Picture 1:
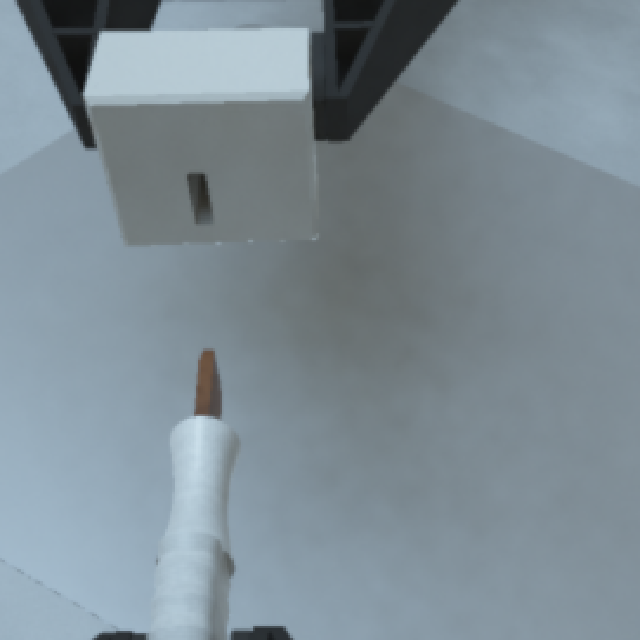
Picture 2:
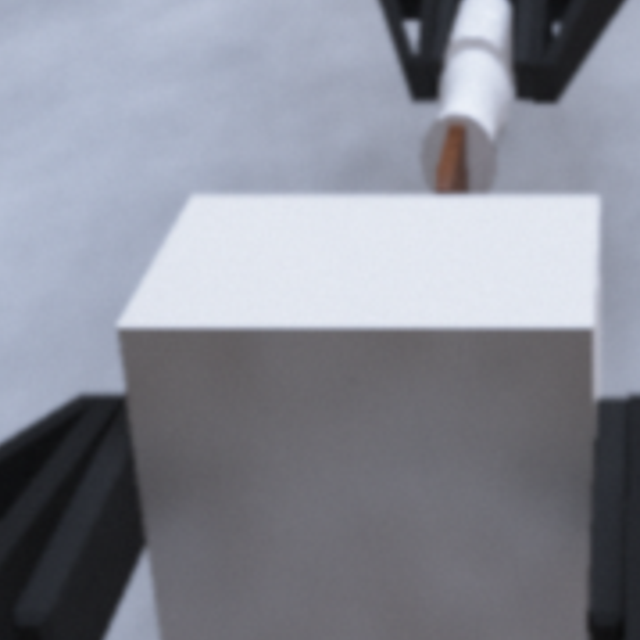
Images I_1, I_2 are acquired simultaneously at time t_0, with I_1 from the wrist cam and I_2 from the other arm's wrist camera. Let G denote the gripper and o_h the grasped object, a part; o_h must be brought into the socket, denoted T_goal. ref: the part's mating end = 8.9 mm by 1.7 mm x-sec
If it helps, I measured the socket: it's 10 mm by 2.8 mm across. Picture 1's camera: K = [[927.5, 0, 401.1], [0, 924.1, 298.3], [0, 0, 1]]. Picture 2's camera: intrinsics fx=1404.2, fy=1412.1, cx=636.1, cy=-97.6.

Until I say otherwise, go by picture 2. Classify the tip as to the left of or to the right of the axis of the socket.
left
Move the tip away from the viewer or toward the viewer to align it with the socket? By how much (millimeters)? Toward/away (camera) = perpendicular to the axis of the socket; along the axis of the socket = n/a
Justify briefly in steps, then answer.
Picture 2: tip at [444, 221], socket at [435, 394]
Picture 1: tip at [212, 366], socket at [200, 199]
Let g be the gap along the axis, d the offset away from picture 2's camera, and s the offset to the right in picture 2
s ≈ -2.5 mm
In picture 2 it looks 15.6 mm out along the axis: 0.62 g - 0.78 d - 0.01 s = 15.6
In picture 1 it looks 20.7 mm out along the axis: 0.66 g + 0.67 d + 0.33 s = 20.7
Solving: g = 29.3 mm, d = 3.3 mm
So: toward, 3.3 mm
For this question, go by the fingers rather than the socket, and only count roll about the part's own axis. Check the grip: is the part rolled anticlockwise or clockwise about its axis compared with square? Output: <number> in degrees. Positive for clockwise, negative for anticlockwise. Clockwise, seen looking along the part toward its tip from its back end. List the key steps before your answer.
Across its tip, its midline runs from [437, 221] to [451, 221]
Square in the fingers, that would run from [437, 221] to [451, 221]
So it's rolled about 0°
So: 0
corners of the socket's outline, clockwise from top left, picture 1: [185, 173], [205, 172], [214, 224], [195, 225]
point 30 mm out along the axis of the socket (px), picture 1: [183, 359]
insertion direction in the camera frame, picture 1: [-0.07, -0.73, 0.68]
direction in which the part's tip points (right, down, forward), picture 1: [-0.07, -0.73, 0.68]
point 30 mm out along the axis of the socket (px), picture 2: [477, 193]
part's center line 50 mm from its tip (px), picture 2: [493, 17]
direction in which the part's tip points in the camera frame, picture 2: [0.00, 0.32, -0.95]
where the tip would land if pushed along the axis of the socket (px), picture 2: [395, 422]
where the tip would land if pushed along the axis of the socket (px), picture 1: [224, 212]
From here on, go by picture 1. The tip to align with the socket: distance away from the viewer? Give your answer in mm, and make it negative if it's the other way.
-1.9
